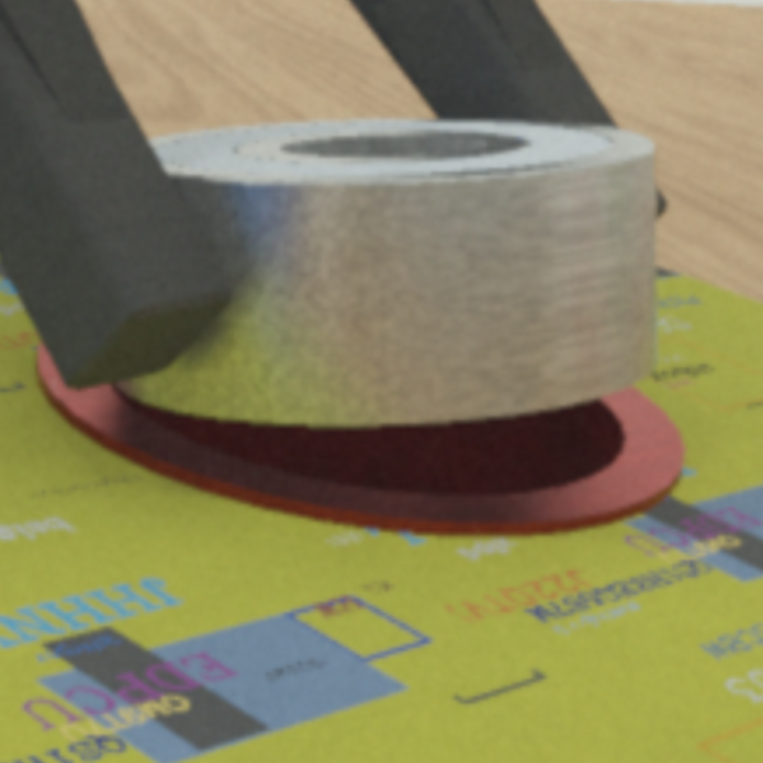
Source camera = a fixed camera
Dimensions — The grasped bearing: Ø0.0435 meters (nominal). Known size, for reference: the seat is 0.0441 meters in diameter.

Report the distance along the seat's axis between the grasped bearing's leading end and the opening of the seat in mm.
5 mm
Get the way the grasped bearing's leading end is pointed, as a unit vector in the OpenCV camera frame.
[0.01, 1.00, 0.06]
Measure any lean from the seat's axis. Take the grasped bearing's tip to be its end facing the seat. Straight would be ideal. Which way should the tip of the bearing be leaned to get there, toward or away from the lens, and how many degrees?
Away from the lens, 6°
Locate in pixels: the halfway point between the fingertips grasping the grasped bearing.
(404, 289)
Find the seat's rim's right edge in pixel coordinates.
(625, 434)
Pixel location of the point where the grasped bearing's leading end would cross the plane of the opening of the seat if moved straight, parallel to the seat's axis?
(377, 420)
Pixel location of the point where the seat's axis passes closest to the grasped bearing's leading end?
(375, 335)
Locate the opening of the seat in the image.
(366, 391)
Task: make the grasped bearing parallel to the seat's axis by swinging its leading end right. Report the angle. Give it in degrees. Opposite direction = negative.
-11
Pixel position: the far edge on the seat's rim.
(380, 315)
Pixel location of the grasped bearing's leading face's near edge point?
(371, 424)
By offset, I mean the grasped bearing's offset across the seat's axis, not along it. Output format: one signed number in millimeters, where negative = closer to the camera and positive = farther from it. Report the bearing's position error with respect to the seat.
-7
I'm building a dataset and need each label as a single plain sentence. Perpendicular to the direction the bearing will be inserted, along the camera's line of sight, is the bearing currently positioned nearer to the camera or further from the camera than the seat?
It is positioned nearer to the camera.
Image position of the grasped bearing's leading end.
(387, 362)
